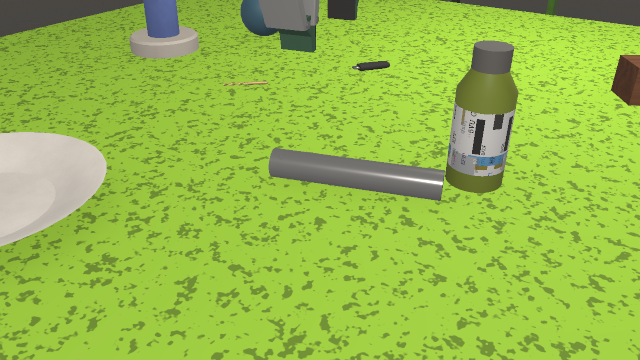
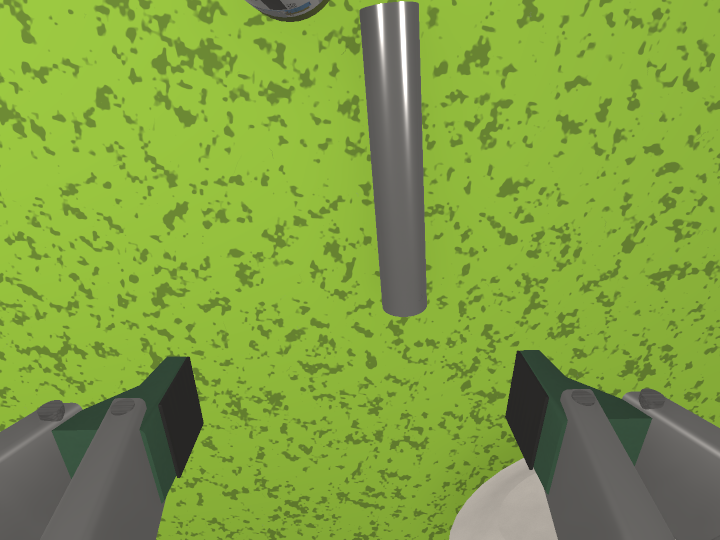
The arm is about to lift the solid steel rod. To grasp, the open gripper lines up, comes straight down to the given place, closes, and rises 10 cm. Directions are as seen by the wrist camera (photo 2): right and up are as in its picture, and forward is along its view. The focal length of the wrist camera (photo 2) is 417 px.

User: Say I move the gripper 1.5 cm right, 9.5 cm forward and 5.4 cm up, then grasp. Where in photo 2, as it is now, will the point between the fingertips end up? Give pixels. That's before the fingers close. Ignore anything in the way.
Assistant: (387, 227)

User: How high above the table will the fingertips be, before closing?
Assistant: 0.5 cm

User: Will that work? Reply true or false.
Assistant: true
